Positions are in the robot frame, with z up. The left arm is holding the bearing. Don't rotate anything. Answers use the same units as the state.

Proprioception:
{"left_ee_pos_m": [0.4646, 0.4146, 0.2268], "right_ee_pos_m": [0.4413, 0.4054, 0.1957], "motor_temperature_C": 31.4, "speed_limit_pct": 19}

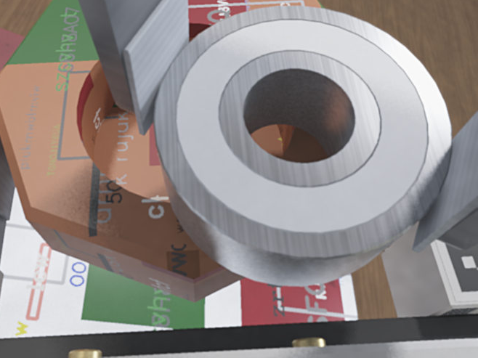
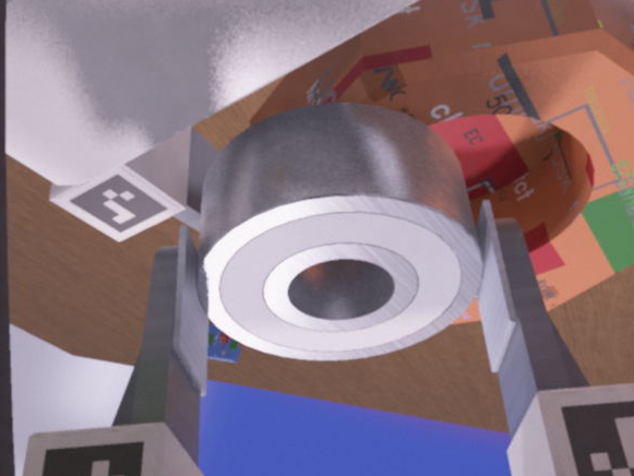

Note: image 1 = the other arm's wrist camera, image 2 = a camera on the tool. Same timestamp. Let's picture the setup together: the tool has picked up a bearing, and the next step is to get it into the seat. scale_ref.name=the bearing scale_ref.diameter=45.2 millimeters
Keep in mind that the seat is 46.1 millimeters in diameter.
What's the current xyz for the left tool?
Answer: [0.4646, 0.4146, 0.2268]

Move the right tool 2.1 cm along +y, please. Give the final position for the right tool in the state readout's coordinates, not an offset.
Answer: [0.4413, 0.4264, 0.1957]

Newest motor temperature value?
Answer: 31.4 C
